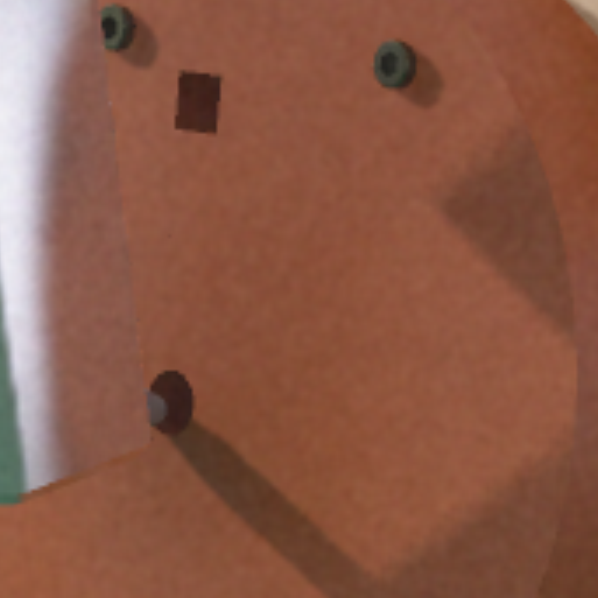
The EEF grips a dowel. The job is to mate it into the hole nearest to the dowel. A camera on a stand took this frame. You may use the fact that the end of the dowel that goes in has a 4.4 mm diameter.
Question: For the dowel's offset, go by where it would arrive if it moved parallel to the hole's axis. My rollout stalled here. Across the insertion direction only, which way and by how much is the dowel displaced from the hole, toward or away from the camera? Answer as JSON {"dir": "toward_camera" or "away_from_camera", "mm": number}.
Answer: {"dir": "away_from_camera", "mm": 1.5}
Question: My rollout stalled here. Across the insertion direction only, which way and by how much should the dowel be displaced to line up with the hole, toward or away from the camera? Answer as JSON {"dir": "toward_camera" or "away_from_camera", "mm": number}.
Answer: {"dir": "toward_camera", "mm": 1.5}
